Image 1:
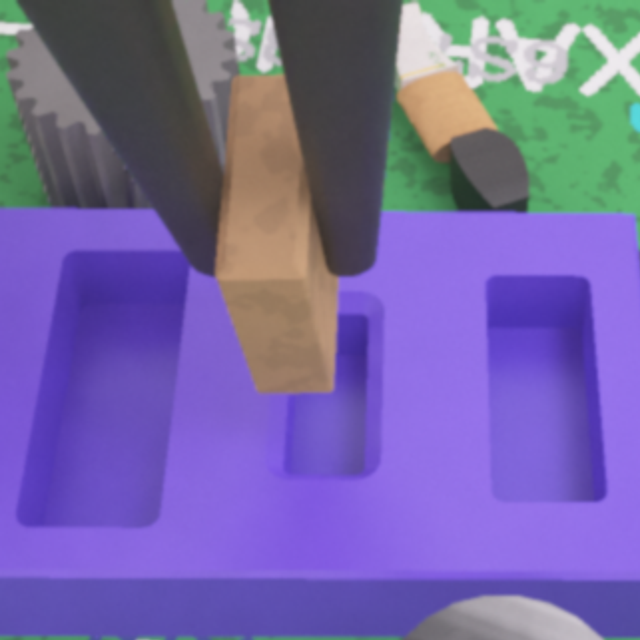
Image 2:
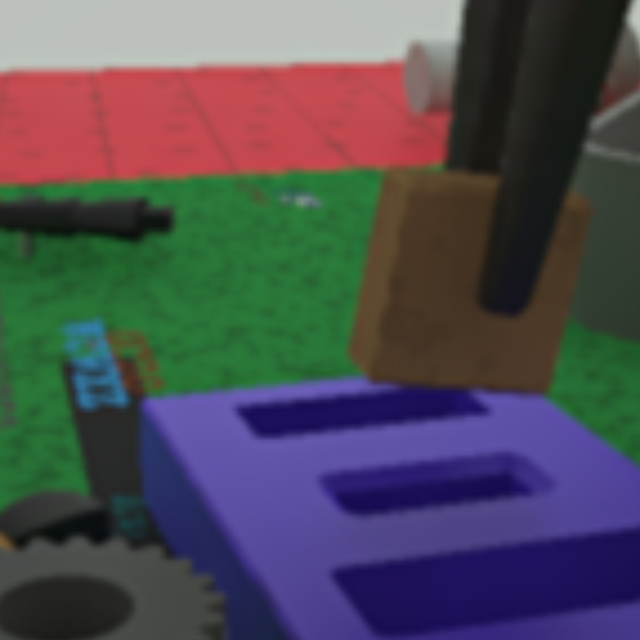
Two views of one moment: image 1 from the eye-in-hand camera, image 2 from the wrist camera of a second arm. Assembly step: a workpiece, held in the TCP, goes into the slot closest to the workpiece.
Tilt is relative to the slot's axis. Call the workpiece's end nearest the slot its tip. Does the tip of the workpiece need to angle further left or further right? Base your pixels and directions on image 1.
Further left
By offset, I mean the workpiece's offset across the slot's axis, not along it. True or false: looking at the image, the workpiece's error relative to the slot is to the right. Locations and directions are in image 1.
False
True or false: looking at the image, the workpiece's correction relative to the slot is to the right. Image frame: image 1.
True
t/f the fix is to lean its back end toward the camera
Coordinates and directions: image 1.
false
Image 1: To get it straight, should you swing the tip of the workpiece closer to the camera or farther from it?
closer
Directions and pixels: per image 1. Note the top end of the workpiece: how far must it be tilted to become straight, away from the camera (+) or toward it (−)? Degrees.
9°
